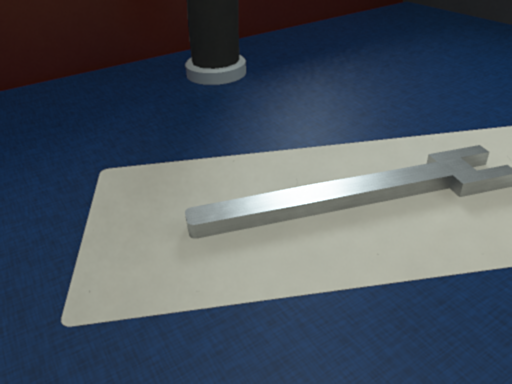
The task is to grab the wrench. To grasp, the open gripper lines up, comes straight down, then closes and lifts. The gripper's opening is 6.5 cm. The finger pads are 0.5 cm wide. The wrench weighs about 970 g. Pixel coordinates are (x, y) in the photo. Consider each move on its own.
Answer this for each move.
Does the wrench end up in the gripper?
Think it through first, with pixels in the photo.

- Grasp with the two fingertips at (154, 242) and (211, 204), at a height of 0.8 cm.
Way in: clear.
The fingers overlap it by 0.7 cm from their tips.
They only catch its edge, so the first finger pushes it aside.
Answer: No.

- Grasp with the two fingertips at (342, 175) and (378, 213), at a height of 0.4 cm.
Way in: clear.
The fingers overlap it by 1.1 cm from their tips.
Width at the pads: 2.5 cm
Once gripped, the pads press on it about 5° from head-on.
Weight: about 970 g
Center of mass: (366, 189), 0.6 cm horizontally from the middle of where it's gripped
The pads can hold that.
Answer: Yes.

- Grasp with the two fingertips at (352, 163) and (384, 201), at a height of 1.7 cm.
Way in: clear.
Between the pads: nothing. They close 0.2 cm short of it.
Answer: No.
